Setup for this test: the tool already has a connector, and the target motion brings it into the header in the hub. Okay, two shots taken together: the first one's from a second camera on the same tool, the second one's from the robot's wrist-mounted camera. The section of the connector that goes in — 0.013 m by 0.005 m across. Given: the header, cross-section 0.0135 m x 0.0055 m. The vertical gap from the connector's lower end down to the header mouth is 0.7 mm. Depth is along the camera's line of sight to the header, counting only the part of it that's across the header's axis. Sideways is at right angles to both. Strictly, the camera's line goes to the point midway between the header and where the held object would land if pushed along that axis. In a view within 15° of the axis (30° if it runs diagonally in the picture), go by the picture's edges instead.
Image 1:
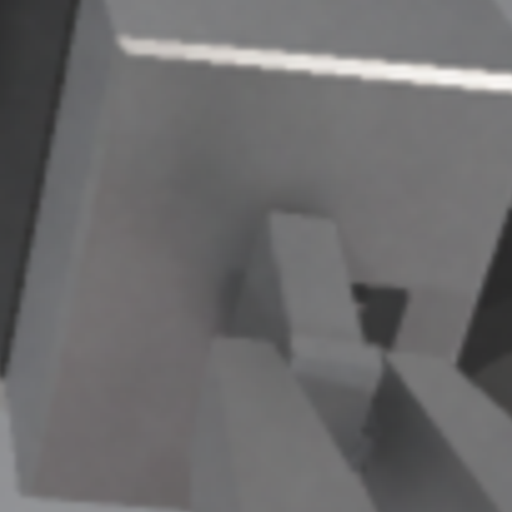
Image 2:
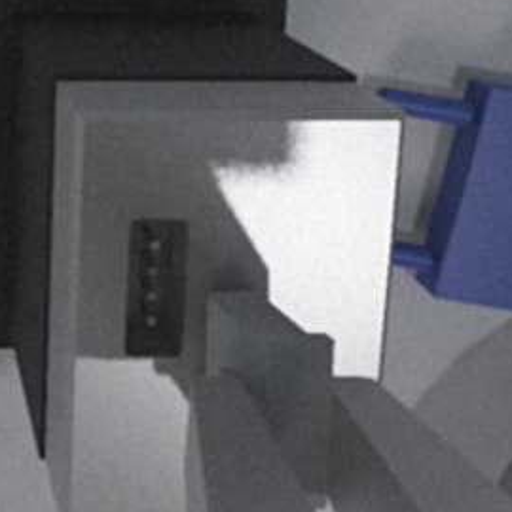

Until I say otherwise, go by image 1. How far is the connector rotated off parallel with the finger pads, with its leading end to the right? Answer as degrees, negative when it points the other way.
5
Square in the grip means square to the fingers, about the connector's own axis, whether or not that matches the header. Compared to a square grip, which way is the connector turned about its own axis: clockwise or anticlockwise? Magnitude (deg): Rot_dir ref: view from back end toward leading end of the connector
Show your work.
Across its leading end, its midline runs from (243,279) to (313,289)
Square in the fingers, that would run from (243,279) to (313,289)
So it's rolled about 0°
So: 0 degrees
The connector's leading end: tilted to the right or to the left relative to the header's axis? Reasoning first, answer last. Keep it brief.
Leading end at (278,284)
10 mm back along its center line: (296,378)
If it were straight, that would be at (311,373)
The difference has a component of 15.5 px to the left
At about 15.31 px/mm, that's 15.5 / 15.31 = 1.0 mm
Its back end leans asin(1.0 / 10) = 6° that way, so its leading end points to the right
So: right
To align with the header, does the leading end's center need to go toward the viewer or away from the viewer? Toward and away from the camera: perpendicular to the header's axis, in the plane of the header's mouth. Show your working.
Image 1: leading end at (278,284), header at (351,359)
Image 2: leading end at (231,357), header at (156,289)
Let g be the gap along the axis, d the offset away from image 1's camera, and s the offset to the right in image 1
s ≈ -3.0 mm
In image 1 it looks -6.5 mm out along the axis: 0.66 g + 0.76 d + 0.01 s = -6.5
In image 2 it looks 8.7 mm out along the axis: 0.38 g - 0.92 d = 8.7
Solving: g = 0.7 mm, d = -9.2 mm
So: away
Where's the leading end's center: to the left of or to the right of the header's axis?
left
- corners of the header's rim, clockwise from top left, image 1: (337,281), (412,288), (366,432), (294,426)
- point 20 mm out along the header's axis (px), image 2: (204,376)
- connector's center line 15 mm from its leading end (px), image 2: (291,419)
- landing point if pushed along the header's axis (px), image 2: (229,354)
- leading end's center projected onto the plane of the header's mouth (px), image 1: (276,279)
